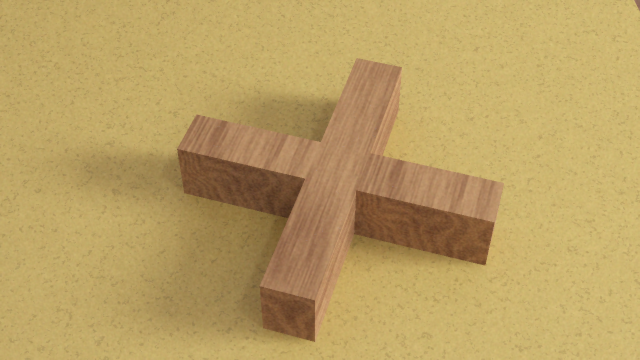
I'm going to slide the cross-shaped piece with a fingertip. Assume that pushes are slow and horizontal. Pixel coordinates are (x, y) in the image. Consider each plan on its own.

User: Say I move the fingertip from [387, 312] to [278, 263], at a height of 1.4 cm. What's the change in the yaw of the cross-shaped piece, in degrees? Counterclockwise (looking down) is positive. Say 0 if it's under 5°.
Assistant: -25

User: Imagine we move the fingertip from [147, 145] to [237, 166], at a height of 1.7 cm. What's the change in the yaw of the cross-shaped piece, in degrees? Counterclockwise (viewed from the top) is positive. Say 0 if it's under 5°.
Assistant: 0

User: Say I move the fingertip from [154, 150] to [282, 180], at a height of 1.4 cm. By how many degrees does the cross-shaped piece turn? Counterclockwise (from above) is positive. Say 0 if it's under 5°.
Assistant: 0

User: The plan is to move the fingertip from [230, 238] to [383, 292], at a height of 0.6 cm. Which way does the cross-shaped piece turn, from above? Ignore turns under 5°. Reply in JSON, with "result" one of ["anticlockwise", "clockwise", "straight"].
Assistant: {"result": "anticlockwise"}

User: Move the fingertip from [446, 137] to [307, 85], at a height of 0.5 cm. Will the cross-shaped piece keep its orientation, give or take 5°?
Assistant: No.

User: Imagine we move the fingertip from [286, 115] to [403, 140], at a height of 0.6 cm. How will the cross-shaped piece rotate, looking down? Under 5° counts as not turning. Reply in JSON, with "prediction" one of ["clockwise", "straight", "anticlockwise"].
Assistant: {"prediction": "clockwise"}

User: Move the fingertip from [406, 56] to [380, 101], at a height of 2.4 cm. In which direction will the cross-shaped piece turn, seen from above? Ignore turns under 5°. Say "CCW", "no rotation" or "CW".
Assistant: no rotation
